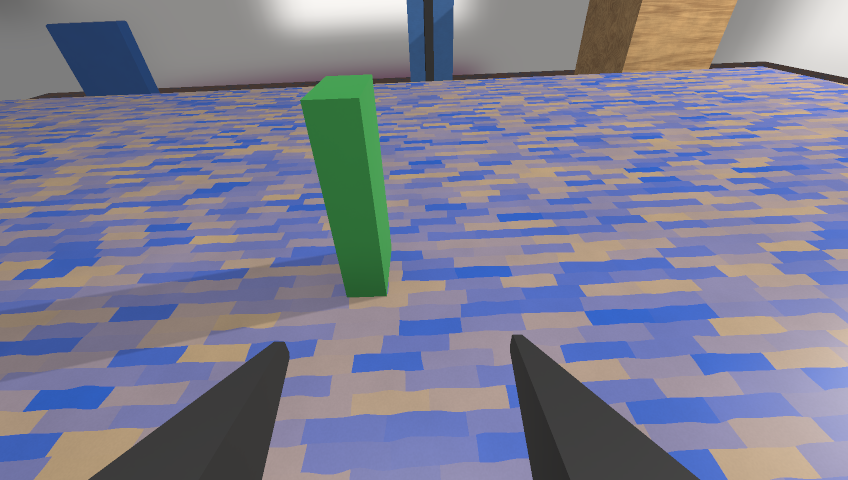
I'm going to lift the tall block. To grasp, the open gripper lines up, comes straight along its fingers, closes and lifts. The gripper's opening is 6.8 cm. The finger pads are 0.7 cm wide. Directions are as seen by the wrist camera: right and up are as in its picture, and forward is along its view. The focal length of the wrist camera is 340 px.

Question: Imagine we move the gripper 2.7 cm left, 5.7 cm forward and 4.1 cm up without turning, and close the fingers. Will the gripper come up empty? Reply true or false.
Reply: true

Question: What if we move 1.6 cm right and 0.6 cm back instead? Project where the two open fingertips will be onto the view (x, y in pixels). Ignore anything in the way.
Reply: [333, 354] and [571, 347]

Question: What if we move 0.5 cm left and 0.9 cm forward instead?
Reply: [283, 338] and [489, 332]

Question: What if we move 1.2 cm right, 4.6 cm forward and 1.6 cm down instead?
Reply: [356, 350] and [511, 345]

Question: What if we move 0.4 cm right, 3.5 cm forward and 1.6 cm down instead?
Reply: [330, 359] and [497, 354]

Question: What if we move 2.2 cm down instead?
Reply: [287, 420] and [510, 414]

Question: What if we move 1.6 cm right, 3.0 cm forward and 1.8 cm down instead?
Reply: [357, 368] and [530, 363]

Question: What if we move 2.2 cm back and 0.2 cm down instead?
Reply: [249, 383] and [534, 375]

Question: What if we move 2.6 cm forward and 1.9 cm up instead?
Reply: [314, 275] and [493, 269]
